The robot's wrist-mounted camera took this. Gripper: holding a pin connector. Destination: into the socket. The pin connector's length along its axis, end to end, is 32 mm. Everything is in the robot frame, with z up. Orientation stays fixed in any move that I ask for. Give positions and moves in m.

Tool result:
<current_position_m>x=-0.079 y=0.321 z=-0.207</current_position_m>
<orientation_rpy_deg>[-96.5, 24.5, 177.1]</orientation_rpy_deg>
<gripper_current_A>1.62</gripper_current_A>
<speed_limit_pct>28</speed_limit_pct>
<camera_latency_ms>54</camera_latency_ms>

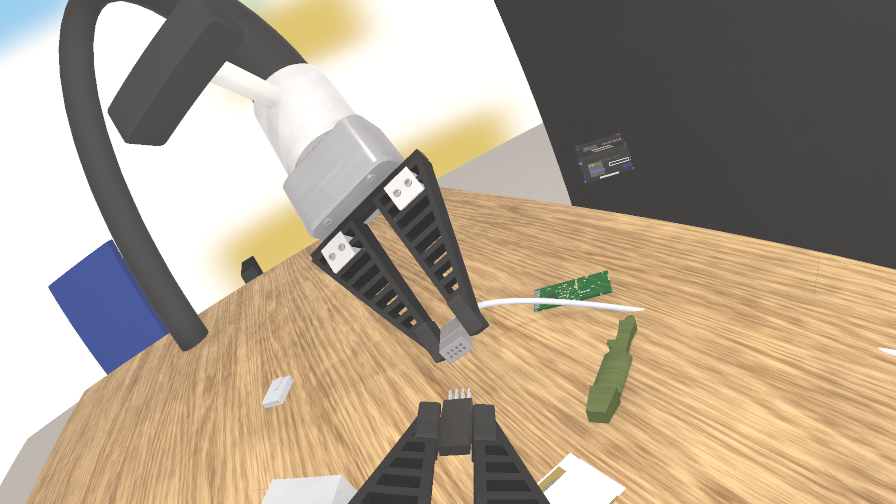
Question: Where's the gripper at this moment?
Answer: x=-0.079 y=0.321 z=-0.207
